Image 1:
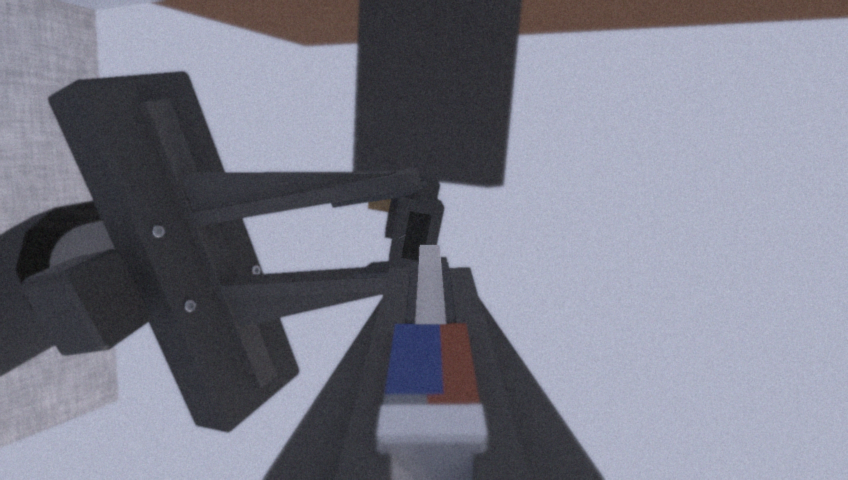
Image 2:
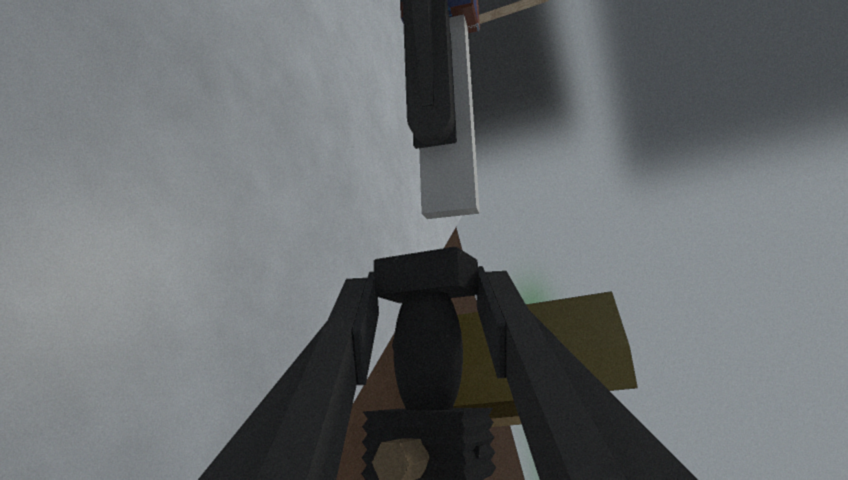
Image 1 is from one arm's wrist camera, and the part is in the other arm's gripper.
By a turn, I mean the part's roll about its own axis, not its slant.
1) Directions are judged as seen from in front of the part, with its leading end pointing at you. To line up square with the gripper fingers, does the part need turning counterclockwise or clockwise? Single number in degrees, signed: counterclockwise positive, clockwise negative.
26
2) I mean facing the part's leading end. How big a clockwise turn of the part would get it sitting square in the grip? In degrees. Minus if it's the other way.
-26
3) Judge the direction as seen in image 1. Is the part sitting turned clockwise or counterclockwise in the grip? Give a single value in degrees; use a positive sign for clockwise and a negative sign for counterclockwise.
26
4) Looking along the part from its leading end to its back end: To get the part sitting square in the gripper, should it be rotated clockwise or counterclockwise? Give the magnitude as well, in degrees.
Counterclockwise, 26 degrees
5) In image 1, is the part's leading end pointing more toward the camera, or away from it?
Toward
